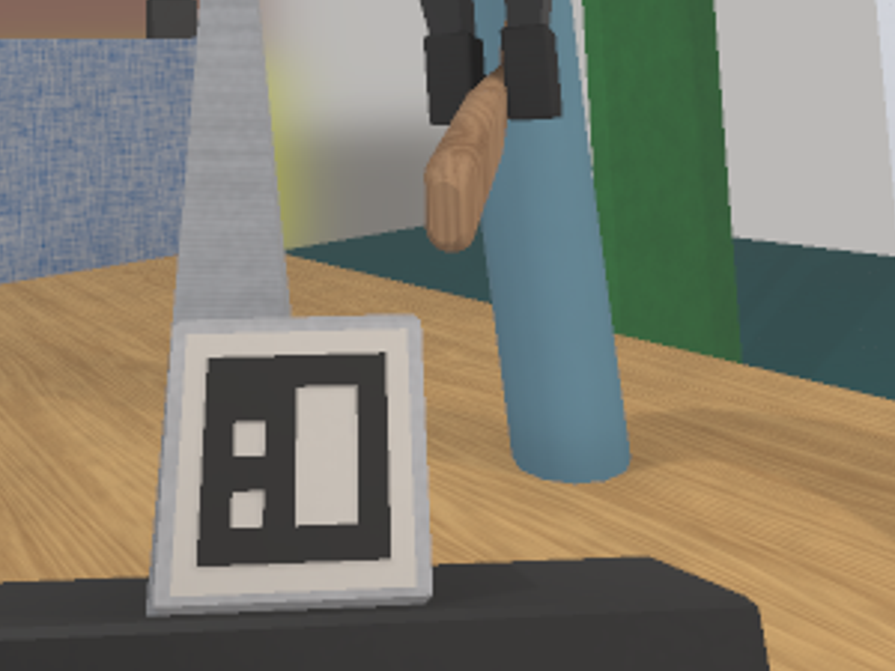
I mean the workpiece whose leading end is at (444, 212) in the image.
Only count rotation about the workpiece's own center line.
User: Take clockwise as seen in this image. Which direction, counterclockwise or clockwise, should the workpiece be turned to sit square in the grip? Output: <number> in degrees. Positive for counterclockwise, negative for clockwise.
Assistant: 6

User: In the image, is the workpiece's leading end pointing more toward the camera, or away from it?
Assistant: Toward

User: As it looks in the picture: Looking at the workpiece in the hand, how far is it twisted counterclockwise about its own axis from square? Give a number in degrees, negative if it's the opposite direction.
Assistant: -6
